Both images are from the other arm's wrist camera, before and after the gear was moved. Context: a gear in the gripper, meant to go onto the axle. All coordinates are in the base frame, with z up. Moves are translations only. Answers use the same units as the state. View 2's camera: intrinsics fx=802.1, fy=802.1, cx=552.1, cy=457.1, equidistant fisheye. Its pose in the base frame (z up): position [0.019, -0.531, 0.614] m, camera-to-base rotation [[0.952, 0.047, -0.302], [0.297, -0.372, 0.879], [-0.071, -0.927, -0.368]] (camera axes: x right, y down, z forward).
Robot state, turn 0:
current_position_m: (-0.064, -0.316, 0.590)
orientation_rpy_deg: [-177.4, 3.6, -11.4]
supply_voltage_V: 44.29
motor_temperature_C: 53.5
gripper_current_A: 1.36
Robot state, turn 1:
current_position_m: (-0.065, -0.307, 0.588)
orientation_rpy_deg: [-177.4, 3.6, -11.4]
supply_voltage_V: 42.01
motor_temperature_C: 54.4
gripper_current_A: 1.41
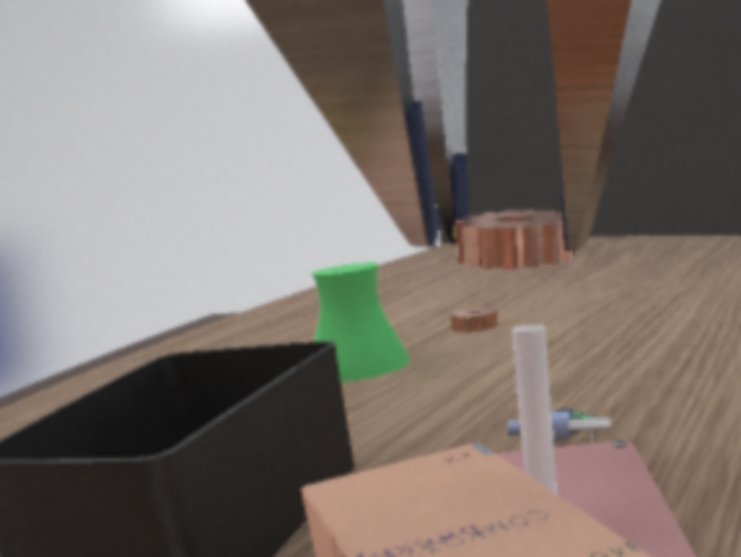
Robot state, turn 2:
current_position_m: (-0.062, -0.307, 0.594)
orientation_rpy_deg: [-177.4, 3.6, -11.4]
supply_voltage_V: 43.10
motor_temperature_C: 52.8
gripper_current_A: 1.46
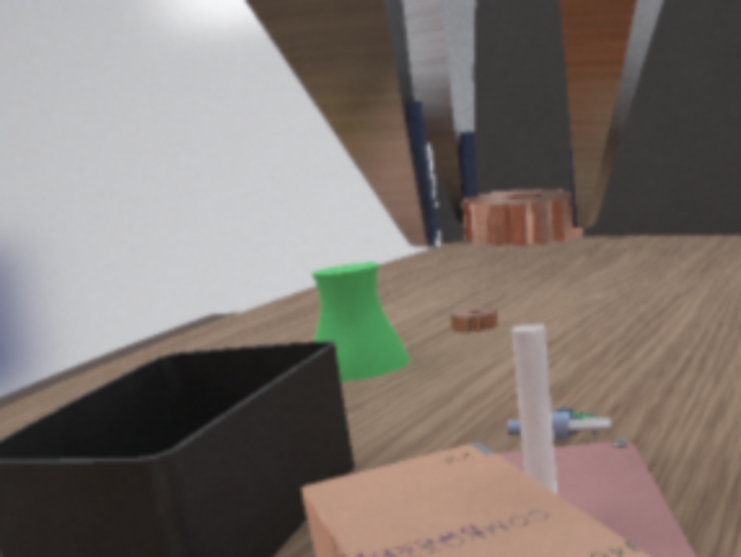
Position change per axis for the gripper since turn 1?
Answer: (0.003, 0.000, 0.006)
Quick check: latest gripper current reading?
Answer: 1.46 A
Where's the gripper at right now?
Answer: (-0.062, -0.307, 0.594)
